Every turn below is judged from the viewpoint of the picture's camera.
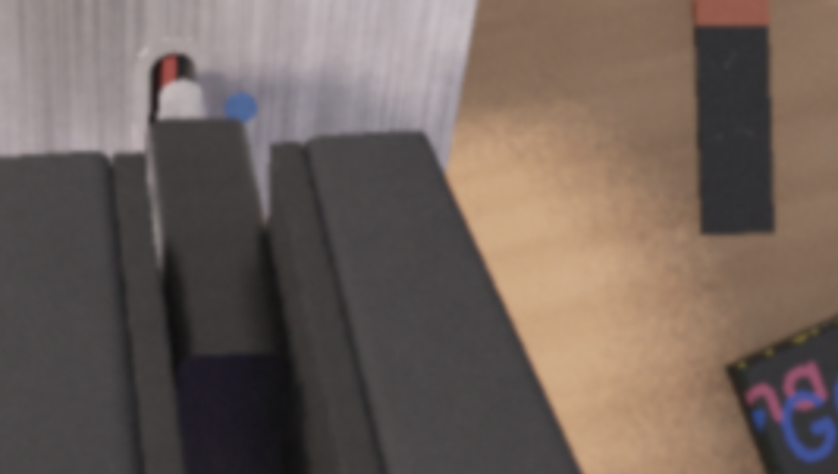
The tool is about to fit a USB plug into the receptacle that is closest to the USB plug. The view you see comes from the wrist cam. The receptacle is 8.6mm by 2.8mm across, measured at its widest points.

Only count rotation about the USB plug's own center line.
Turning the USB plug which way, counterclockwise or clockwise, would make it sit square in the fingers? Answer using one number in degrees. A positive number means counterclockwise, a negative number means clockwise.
+3
